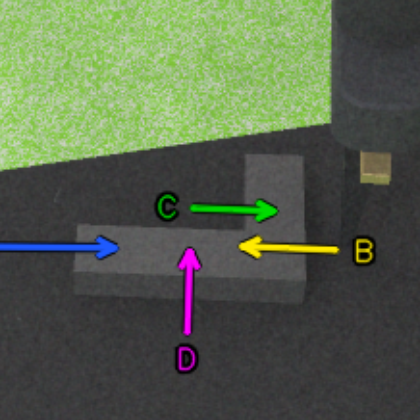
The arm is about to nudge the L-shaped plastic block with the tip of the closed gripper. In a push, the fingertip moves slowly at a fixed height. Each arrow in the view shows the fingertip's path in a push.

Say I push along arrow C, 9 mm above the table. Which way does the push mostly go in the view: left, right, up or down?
right

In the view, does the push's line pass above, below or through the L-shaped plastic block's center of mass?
Above it

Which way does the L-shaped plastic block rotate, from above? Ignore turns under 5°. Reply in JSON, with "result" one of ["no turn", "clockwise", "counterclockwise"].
{"result": "clockwise"}
